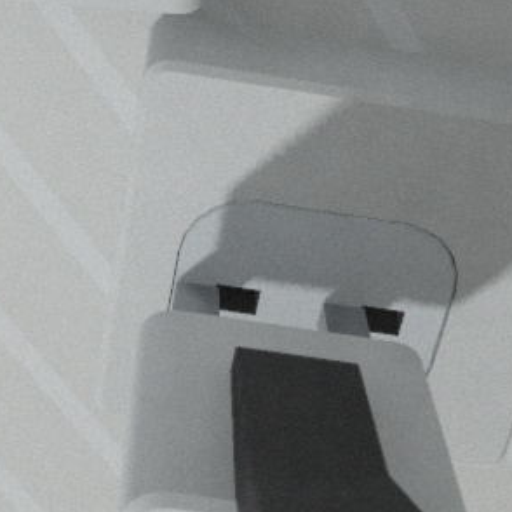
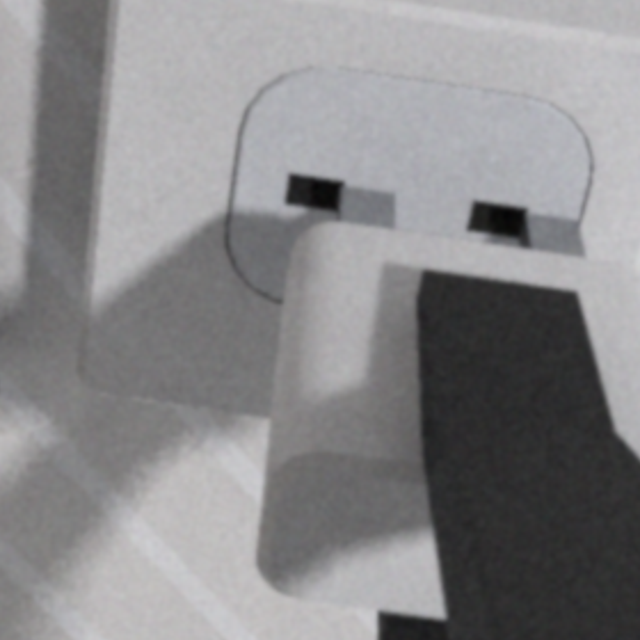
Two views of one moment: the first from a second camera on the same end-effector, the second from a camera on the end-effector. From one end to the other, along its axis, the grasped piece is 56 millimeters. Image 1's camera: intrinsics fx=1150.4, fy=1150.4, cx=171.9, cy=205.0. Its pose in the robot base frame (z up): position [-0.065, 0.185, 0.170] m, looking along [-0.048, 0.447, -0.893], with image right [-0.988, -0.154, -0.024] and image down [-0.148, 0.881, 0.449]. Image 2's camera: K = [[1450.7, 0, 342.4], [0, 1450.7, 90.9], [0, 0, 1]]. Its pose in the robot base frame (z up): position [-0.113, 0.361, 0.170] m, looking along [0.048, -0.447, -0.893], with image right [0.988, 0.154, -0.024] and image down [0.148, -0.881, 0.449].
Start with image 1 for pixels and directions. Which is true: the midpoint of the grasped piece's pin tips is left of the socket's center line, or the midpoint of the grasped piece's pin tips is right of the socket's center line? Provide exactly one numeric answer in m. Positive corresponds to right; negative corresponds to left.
-0.0059
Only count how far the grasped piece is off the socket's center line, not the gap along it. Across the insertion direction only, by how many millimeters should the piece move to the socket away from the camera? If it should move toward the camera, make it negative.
+1.9 mm
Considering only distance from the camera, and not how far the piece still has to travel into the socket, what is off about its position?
It is too close to the camera
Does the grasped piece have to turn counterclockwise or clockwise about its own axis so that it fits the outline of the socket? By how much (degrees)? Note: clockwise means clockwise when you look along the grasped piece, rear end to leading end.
0°
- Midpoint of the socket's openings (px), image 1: (308, 310)
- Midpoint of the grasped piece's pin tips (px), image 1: (268, 304)
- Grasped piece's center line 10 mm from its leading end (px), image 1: (271, 341)
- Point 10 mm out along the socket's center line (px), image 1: (314, 347)
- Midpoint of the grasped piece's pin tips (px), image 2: (457, 215)
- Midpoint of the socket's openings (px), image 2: (406, 206)
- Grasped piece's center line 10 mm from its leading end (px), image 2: (461, 261)
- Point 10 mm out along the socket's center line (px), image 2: (407, 252)
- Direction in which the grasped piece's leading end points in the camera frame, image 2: [0.02, -0.45, 0.89]
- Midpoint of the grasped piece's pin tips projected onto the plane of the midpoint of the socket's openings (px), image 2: (457, 214)
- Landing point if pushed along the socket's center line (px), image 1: (268, 303)
